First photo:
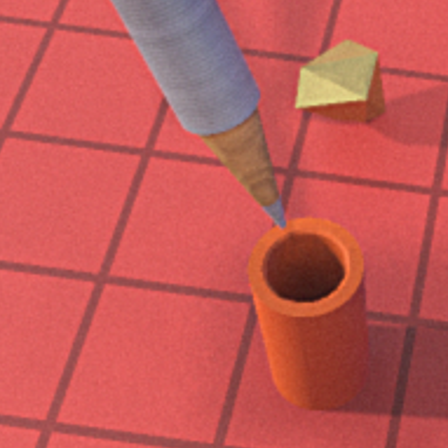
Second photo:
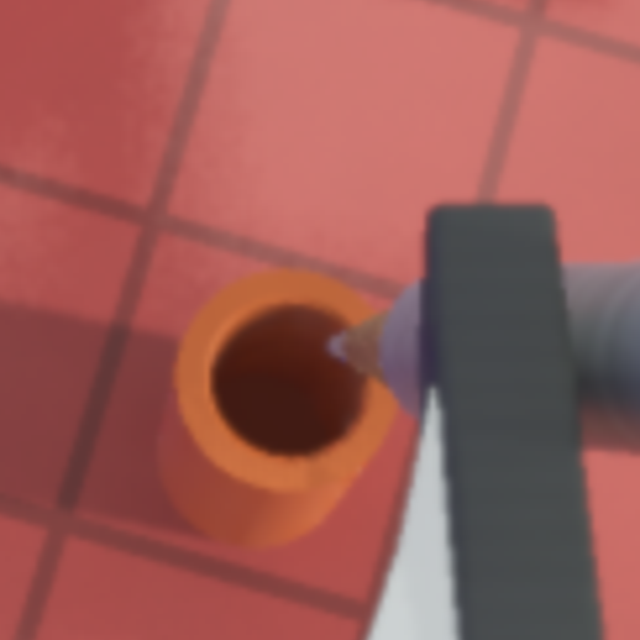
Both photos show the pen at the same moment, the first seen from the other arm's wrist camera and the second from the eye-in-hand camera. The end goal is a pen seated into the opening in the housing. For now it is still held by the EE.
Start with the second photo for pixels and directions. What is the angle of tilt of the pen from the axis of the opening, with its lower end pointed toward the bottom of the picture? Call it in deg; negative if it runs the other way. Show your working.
Lower end at [335, 345]
30 mm back along its center line: [505, 352]
If it were straight, that would be at [388, 246]
The difference has a component of 98.8 px toward the bottom of the picture
At about 16.53 px/mm, that's 98.8 / 16.53 = 6.0 mm
Its back end leans asin(6.0 / 30) = 12° that way, so its lower end points toward the top of the picture
Answer: -12
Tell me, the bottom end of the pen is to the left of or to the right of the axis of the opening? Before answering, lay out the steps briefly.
Lower end at [335, 345], opening at [288, 378]
Gap along the axis ≈ 11.9 mm
Pushed straight in, it lands at [318, 376]
Its miss has a component of 30.3 px to the right
Scale that way ≈ 13.41 px/mm
Offset = 30.3 / 13.41 = 2.3 mm
Answer: right
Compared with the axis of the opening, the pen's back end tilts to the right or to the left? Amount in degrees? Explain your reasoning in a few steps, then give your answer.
Lower end at [335, 345]
30 mm back along its center line: [505, 352]
If it were straight, that would be at [388, 246]
The difference has a component of 118.2 px to the right
At about 16.73 px/mm, that's 118.2 / 16.73 = 7.1 mm
Its back end leans asin(7.1 / 30) = 14° that way, so its lower end points to the left
Answer: right, 14°
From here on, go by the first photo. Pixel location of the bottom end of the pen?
[282, 225]
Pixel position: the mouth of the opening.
[306, 265]
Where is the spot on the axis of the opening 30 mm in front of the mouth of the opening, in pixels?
[287, 144]
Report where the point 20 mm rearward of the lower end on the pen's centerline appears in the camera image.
[227, 120]
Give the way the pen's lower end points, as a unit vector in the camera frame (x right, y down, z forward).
[0.20, 0.66, 0.72]
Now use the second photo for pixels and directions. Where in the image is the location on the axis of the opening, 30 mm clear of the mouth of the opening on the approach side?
[330, 291]
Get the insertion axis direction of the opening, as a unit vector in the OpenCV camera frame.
[-0.08, 0.28, 0.96]
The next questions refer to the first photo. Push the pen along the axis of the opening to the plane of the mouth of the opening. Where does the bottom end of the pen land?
[290, 268]
